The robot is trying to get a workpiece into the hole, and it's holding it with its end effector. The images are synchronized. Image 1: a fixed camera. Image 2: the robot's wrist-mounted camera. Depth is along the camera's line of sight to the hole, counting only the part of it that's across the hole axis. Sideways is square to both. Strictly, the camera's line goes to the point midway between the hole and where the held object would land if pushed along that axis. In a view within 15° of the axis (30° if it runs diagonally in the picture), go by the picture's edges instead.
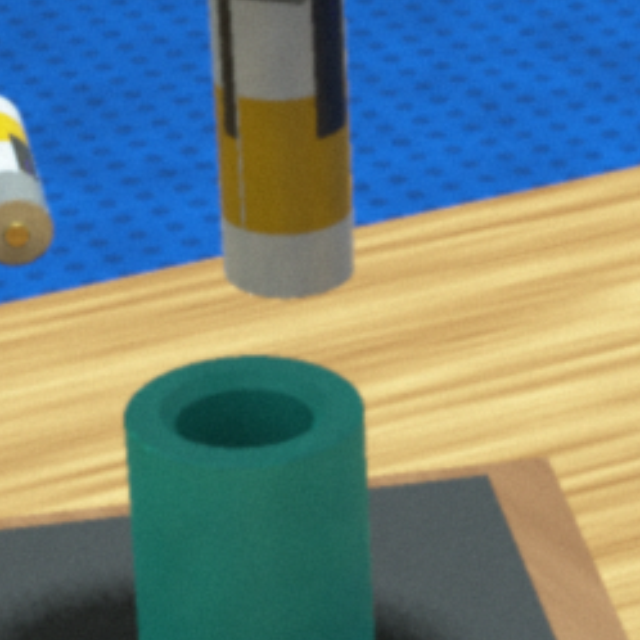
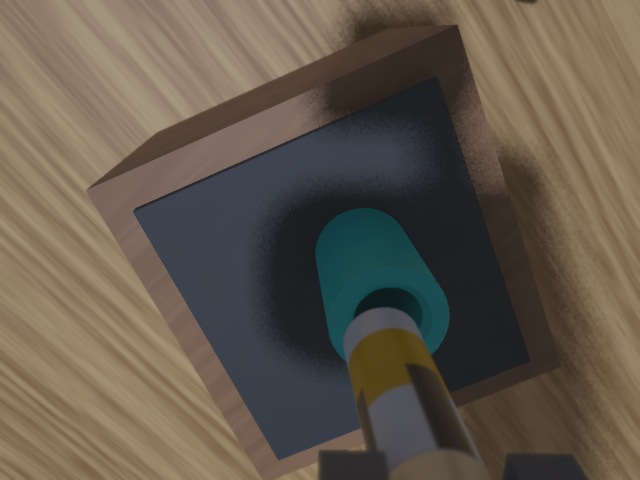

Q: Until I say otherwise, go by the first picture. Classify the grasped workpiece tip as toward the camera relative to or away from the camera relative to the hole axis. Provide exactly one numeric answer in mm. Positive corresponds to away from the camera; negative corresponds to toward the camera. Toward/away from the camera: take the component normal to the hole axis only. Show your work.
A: The first picture: tip at (289,272), hole at (243,408)
The second picture: tip at (381,340), hole at (389,322)
Let g be the gap along the axis, d the offset away from the first picture's camera, and s the offset to the right in the first picture
s ≈ 5.8 mm
In the first picture it looks 14.6 mm out along the axis: 0.89 g + 0.46 d = 14.6
In the second picture it looks -2.6 mm across the axis (right is positive): -0.99 d + 0.1 s = -2.6
Solving: g = 14.7 mm, d = 3.2 mm
Final answer: 3.2

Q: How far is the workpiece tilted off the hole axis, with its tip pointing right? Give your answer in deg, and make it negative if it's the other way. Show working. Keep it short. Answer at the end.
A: Tip at (289,272)
20 mm back along its center line: (281,104)
If it were straight, that would be at (281,104)
The difference has a component of 0.0 px left
At about 9.38 px/mm, that's 0.0 / 9.38 = 0.0 mm
Its tail end leans asin(0.0 / 20) = 0° that way
Final answer: 0

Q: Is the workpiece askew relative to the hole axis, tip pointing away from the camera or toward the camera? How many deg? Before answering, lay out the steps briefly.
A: Tip at (289,272)
20 mm back along its center line: (281,104)
If it were straight, that would be at (281,104)
The difference has a component of 0.0 px away from the camera
At about 3.79 px/mm, that's 0.0 / 3.79 = 0.0 mm
Its tail end leans asin(0.0 / 20) = 0° that way
Final answer: 0°
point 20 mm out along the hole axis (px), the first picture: (234,244)
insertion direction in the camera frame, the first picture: [-0.01, 0.87, 0.50]
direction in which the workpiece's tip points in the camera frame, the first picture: [-0.01, 0.87, 0.50]
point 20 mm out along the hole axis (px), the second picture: (410,377)
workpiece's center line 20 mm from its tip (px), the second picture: (404,409)
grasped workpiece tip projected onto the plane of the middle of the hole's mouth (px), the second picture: (368,304)
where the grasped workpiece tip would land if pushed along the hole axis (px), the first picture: (295,392)

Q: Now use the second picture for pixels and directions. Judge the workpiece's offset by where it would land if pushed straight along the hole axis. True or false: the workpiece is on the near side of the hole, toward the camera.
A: True

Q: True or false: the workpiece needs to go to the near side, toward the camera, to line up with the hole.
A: False
